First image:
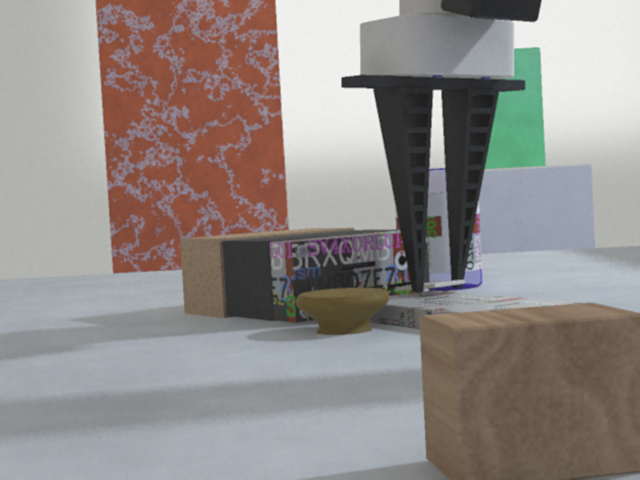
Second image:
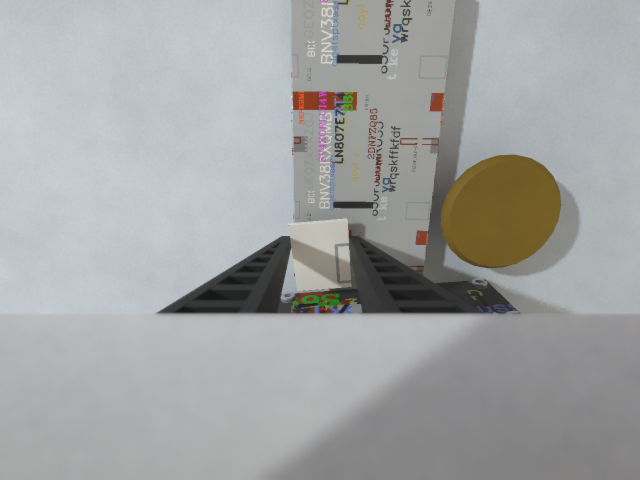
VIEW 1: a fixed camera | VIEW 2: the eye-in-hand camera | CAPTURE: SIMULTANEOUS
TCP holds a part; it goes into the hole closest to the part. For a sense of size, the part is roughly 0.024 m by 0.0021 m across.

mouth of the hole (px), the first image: [403, 285]
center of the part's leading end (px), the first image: [410, 287]
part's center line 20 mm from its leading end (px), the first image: [434, 284]
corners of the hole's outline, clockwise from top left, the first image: [387, 284], [418, 280], [419, 285], [387, 290]
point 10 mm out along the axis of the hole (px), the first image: [415, 285]
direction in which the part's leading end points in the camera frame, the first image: [-0.61, 0.10, 0.79]
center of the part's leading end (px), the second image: [324, 288]
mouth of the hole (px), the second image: [322, 304]
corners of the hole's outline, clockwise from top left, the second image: [294, 304], [349, 300], [350, 304], [294, 308]
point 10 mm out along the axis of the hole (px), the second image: [320, 284]
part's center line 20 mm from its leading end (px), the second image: [320, 248]
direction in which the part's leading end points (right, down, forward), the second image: [0.09, 0.90, 0.42]
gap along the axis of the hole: 7.7 mm
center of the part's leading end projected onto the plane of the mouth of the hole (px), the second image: [325, 303]
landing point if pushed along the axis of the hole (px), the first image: [401, 286]
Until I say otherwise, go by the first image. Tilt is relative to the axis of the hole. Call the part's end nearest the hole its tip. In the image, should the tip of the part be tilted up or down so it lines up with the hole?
up
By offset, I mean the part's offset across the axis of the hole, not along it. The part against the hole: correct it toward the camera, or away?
away
